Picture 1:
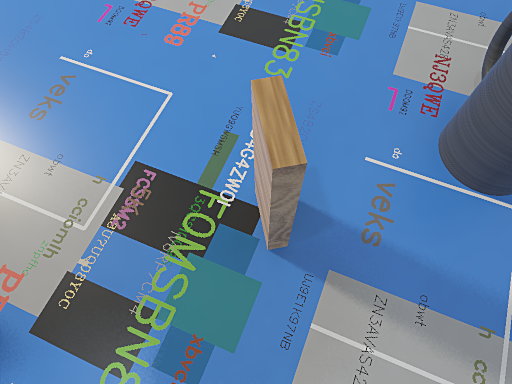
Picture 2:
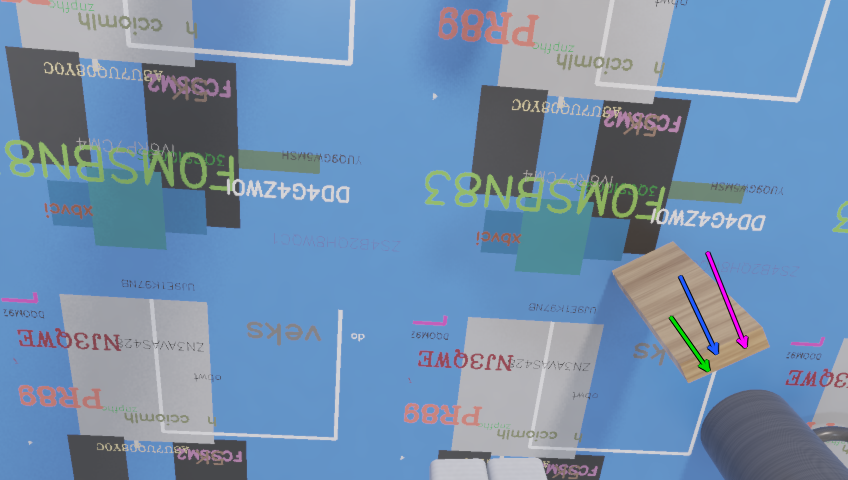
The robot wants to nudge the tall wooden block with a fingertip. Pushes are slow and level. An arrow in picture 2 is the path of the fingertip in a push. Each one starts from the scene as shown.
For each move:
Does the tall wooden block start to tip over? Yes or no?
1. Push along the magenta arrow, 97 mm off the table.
Yes
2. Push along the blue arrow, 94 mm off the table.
Yes
